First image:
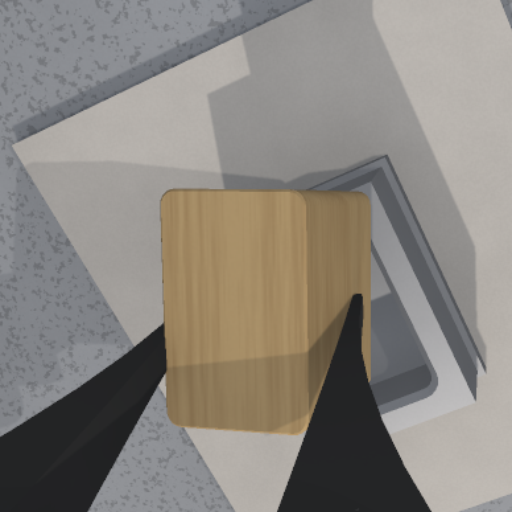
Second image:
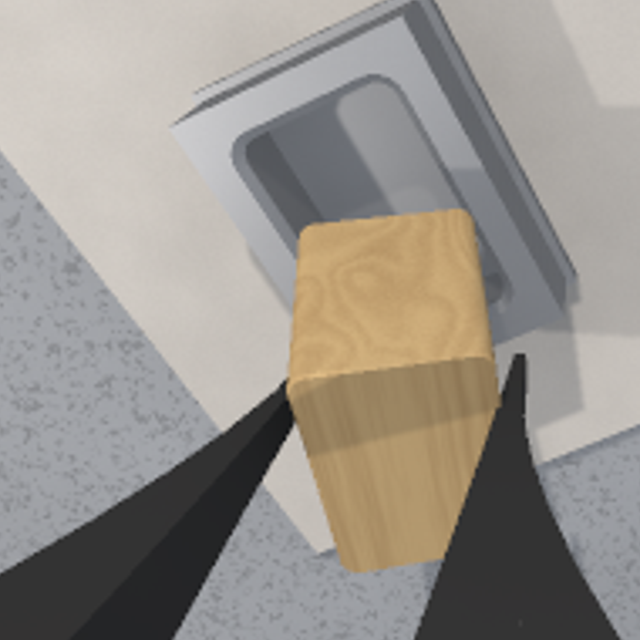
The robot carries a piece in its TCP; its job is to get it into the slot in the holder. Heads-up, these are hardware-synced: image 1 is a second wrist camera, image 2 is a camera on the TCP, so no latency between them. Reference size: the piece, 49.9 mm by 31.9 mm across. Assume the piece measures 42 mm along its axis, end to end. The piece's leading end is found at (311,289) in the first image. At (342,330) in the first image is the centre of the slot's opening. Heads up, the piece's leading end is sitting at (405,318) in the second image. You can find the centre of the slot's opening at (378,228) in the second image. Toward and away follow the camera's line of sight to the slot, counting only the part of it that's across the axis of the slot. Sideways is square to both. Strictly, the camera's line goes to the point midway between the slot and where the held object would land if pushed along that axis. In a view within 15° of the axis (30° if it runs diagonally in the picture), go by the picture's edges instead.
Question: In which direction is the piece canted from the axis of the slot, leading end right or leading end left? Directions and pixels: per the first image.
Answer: right

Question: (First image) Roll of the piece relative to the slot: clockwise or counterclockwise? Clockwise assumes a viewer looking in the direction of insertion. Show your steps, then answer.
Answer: Across its leading end, its midline runs from (310,192) to (312,383)
Matched to the slot, that would run from (276,199) to (347,377)
So it's rolled about 22° clockwise
Answer: clockwise

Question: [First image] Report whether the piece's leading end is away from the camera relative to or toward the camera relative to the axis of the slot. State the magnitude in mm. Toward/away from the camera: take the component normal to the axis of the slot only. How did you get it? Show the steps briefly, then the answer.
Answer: The first image: leading end at (311,289), slot at (342,330)
The second image: leading end at (405,318), slot at (378,228)
Let g be the gap along the axis, d the offset away from the first image's camera, and s the offset to the right in the first image
s ≈ -12.3 mm
In the first image it looks -6.2 mm out along the axis: 0.43 g + 0.9 d + 0.06 s = -6.2
In the second image it looks 14.1 mm out along the axis: 0.41 g - 0.91 d + 0.01 s = 14.1
Solving: g = 10.3 mm, d = -11.0 mm
Answer: toward, 11.0 mm

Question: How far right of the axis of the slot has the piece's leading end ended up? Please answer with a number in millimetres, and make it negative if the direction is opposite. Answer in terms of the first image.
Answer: -12.3

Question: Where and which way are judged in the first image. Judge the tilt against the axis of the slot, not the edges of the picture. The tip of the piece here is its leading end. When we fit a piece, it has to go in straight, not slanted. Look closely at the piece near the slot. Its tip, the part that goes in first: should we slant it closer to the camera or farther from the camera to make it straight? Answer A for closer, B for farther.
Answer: A

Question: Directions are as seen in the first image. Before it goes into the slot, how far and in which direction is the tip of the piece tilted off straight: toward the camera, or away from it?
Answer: 7° away from the camera

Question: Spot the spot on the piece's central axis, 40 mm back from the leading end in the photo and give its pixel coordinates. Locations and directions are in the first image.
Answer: (237,311)

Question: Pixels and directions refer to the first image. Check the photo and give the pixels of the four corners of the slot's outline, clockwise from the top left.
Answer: (245,270), (355,224), (435,387), (330,427)

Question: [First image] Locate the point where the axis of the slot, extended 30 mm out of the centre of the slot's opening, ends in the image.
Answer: (319,379)

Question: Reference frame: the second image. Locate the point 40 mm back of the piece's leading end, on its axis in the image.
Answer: (413,465)

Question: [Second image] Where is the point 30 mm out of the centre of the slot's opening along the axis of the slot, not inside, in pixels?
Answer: (347,291)

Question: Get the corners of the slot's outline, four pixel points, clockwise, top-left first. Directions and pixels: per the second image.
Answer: (233,149), (384,77), (510,299), (372,358)

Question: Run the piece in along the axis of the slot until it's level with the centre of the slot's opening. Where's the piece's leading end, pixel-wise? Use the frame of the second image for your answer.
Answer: (412,297)

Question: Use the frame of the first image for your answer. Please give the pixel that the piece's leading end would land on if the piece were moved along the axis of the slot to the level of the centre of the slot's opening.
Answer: (320,276)
